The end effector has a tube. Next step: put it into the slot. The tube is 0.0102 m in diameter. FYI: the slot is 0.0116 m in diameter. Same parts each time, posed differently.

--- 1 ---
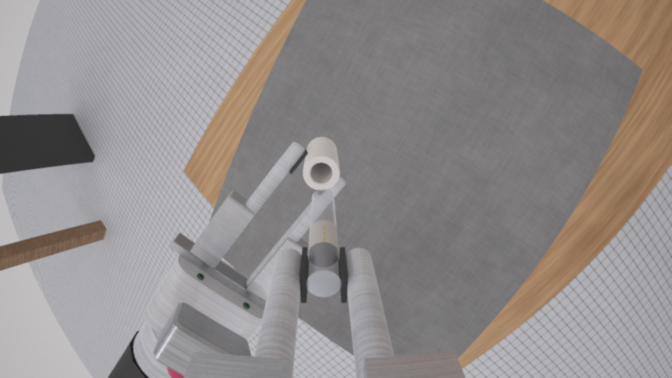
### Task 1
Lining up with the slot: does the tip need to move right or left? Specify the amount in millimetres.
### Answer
0.9 mm left
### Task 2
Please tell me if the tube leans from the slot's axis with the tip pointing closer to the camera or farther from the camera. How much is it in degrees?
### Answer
0°
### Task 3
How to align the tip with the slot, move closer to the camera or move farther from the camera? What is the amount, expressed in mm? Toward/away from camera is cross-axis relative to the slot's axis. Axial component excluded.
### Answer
2.7 mm closer
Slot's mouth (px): [321, 173]
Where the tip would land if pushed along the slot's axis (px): [323, 178]

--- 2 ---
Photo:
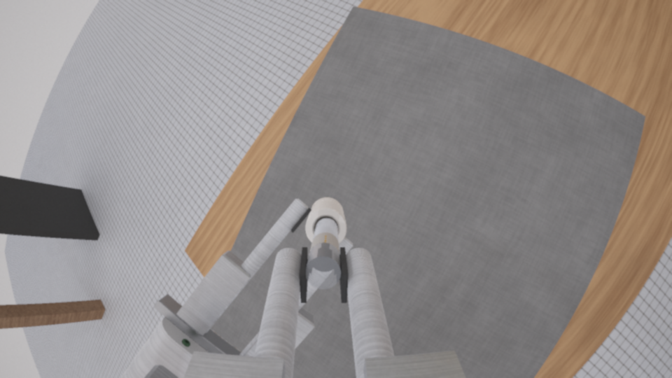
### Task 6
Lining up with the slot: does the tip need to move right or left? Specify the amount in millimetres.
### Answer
0.3 mm left
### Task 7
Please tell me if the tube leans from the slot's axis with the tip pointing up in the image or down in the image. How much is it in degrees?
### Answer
0°
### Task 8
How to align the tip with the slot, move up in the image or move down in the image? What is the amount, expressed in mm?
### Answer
0.1 mm down
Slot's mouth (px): [326, 228]
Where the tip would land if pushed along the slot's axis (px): [326, 228]

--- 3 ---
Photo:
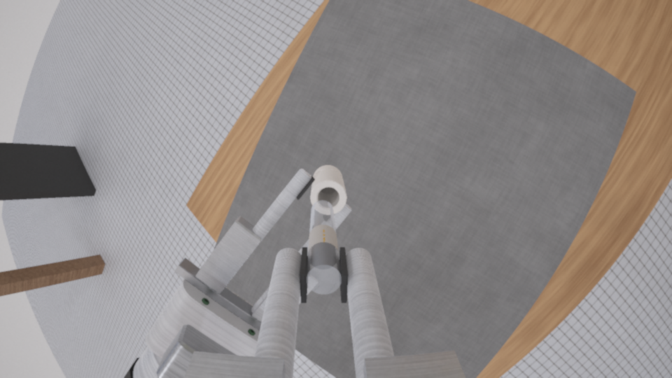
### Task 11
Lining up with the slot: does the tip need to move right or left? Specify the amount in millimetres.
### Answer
3.2 mm right
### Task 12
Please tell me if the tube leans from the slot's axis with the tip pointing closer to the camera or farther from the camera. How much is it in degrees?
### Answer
0°
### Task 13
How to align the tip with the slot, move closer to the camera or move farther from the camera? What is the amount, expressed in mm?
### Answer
1.5 mm farther
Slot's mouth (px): [328, 198]
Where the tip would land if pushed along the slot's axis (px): [322, 195]

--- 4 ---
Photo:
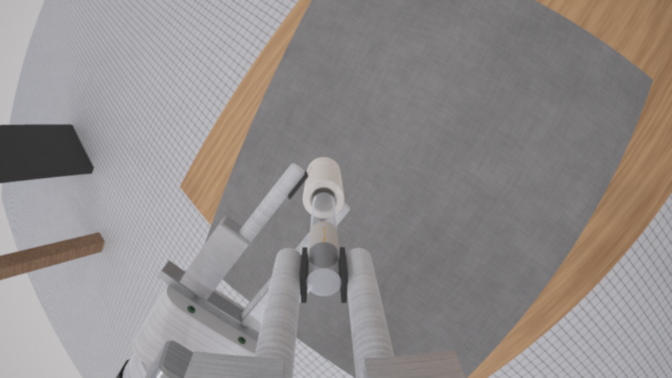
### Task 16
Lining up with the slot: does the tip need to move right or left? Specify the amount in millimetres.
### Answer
0.0 mm
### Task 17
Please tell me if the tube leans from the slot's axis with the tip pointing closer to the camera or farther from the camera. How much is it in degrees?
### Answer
0°
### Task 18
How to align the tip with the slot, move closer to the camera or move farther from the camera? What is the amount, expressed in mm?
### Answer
0.0 mm
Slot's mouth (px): [323, 199]
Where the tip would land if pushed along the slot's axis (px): [323, 199]

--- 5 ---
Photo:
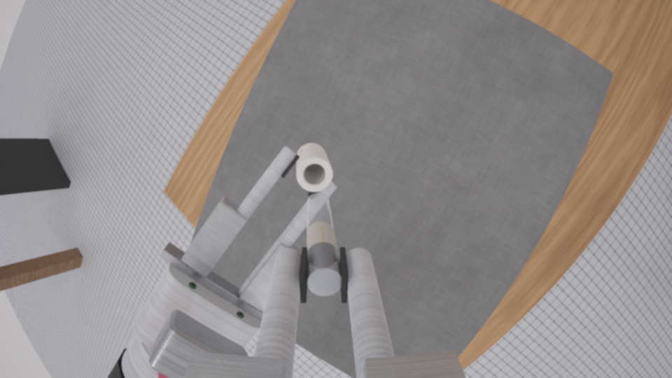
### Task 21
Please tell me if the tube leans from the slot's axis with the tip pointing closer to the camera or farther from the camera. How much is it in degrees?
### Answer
2° closer
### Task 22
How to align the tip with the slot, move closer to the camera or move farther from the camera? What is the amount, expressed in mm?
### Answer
5.4 mm closer
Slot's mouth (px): [314, 174]
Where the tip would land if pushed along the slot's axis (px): [314, 184]
